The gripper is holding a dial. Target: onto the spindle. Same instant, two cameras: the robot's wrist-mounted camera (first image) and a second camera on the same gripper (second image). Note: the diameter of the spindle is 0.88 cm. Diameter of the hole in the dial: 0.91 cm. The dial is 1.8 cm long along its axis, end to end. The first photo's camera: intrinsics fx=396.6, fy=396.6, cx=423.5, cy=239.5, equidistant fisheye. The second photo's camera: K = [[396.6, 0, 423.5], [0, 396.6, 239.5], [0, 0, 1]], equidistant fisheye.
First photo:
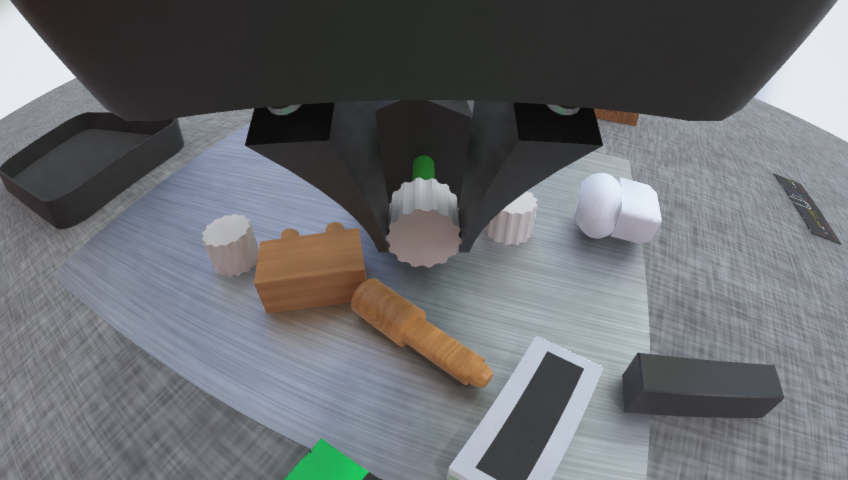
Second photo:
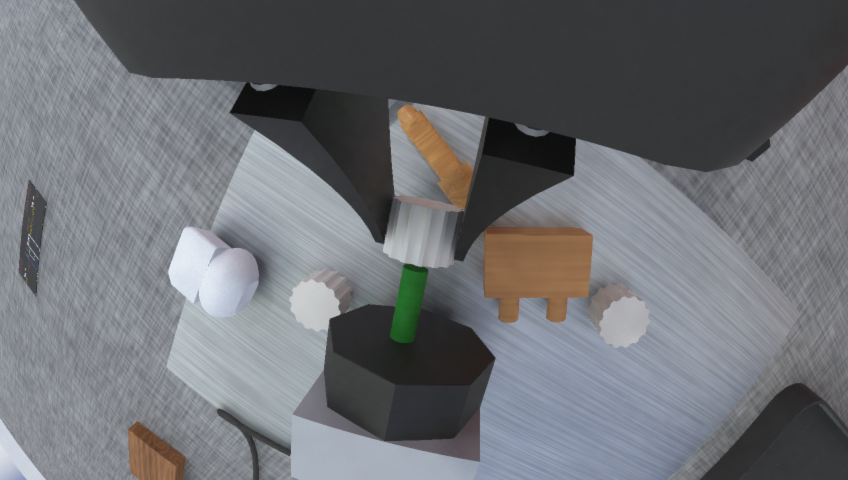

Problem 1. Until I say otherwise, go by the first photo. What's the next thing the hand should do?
It's lined up and straight, so push it straight on.
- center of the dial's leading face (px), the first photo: (423, 206)
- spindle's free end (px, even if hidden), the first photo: (423, 200)
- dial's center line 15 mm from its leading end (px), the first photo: (423, 233)
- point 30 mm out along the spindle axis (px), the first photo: (423, 255)
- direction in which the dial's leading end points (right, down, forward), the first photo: [0.00, -0.64, 0.77]
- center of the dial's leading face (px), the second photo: (417, 256)
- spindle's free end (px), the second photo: (415, 268)
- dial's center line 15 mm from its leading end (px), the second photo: (426, 212)
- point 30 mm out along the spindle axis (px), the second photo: (433, 181)
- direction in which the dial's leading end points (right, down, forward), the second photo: [-0.19, 0.96, 0.21]
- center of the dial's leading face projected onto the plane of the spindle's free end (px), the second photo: (415, 268)
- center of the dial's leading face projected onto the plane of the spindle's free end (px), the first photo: (423, 200)
